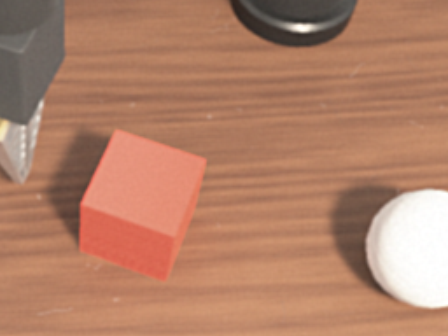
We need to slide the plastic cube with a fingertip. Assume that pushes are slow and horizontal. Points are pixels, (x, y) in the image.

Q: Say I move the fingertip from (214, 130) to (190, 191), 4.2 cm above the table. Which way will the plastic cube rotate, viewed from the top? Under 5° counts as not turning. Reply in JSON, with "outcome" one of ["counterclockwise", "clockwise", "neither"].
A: {"outcome": "clockwise"}
